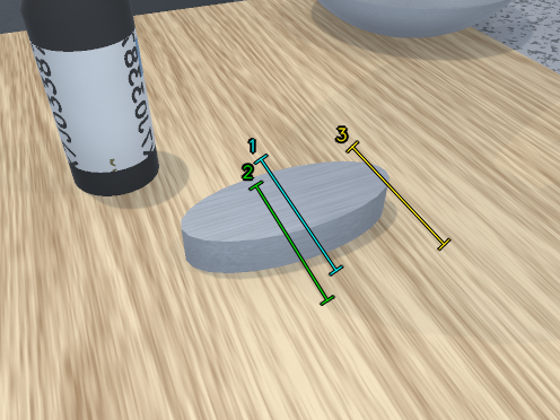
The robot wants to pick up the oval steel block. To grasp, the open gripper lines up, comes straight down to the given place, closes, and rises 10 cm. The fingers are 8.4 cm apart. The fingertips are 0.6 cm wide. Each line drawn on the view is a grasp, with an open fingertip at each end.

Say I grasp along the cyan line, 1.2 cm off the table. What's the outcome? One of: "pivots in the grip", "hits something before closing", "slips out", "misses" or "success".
success
